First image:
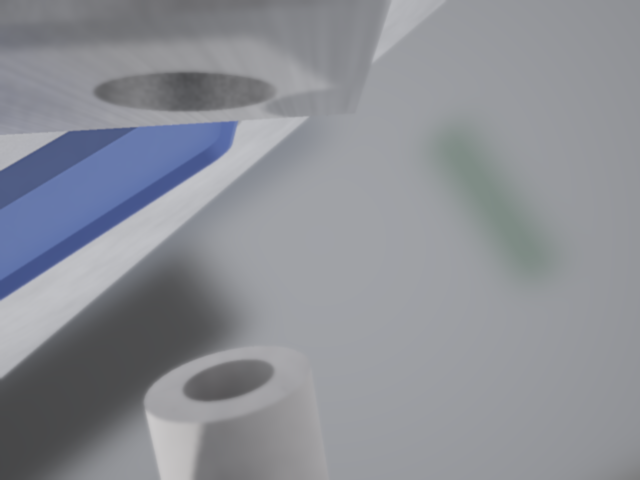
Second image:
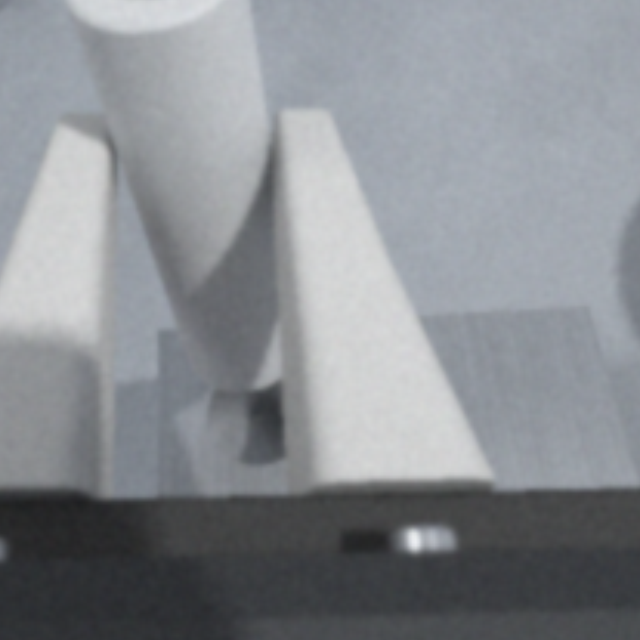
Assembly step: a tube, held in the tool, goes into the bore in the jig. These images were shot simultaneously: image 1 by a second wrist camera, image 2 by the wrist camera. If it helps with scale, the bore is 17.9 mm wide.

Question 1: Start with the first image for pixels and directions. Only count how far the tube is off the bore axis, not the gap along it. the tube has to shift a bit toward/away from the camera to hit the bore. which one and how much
toward, 0.9 mm
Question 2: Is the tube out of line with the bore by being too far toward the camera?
No
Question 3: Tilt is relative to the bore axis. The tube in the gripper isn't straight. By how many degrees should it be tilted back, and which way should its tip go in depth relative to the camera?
5°, tip away from the camera
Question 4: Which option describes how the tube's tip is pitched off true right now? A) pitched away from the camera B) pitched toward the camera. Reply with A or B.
B
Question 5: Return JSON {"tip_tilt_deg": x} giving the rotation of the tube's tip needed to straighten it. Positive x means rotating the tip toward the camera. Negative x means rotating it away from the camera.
{"tip_tilt_deg": -5}
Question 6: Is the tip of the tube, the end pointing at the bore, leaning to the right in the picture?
No
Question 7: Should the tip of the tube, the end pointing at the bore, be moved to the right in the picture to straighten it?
Yes
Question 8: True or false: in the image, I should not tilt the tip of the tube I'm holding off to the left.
True
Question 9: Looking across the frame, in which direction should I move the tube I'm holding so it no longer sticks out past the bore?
To the left.
